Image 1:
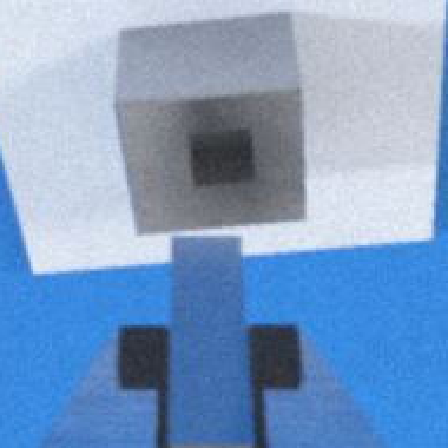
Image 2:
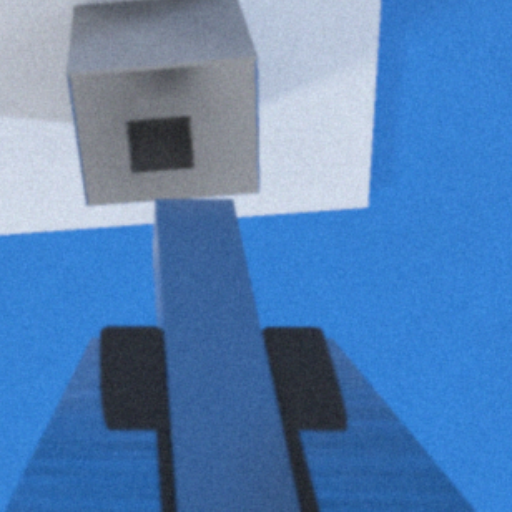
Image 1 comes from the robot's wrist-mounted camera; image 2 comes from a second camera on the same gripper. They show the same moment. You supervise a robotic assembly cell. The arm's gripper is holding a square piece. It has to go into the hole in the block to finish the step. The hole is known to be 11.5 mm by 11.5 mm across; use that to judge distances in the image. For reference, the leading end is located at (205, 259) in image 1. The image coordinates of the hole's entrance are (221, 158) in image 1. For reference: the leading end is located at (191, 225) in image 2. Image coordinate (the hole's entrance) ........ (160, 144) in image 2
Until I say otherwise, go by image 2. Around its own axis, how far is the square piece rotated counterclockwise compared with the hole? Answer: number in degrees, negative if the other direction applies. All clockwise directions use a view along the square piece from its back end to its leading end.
-5.8

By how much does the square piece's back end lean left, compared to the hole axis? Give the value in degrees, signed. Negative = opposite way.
0.0

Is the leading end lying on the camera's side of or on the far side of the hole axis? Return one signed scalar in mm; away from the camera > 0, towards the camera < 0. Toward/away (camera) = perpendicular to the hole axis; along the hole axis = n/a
-3

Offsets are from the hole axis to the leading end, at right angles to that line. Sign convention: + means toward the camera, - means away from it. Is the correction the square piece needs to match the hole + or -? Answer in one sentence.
The correction is -.

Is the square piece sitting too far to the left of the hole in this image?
No

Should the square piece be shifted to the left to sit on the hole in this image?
Yes
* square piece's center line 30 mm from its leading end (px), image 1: (209, 392)
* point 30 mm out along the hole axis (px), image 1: (226, 265)
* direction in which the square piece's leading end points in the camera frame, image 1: [0.01, -0.69, 0.73]
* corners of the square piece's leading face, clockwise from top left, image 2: (159, 199), (227, 199), (222, 250), (157, 250)
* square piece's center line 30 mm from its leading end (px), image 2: (216, 411)
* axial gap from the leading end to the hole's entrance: 24 mm
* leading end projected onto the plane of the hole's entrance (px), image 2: (178, 129)
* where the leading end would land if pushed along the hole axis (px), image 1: (203, 173)
